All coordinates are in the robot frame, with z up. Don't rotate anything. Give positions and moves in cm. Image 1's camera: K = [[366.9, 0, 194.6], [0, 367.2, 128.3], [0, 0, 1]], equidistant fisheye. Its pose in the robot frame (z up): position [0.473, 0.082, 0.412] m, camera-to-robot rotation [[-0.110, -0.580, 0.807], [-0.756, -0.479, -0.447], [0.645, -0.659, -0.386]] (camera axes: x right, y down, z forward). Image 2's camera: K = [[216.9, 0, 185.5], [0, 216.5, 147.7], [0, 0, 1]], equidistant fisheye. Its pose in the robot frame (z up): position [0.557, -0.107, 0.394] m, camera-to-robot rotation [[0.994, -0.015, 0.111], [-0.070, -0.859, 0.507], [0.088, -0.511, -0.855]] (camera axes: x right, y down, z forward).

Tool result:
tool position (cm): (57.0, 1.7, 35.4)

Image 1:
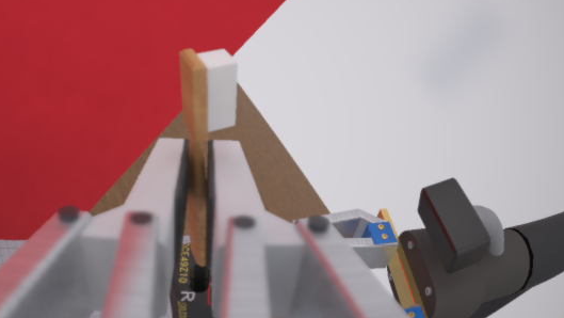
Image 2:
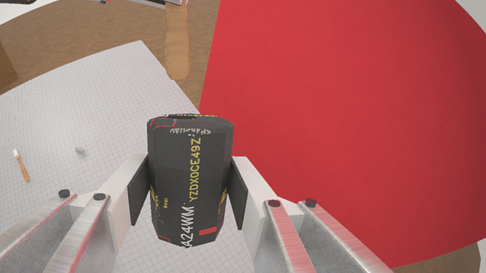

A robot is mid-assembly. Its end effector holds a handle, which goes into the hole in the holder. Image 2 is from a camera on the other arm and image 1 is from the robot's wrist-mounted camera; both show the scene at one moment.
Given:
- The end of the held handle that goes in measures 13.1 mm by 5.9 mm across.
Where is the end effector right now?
(57.0, 1.7, 35.4)

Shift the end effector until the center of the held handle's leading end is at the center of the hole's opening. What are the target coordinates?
(57.2, 0.3, 33.8)
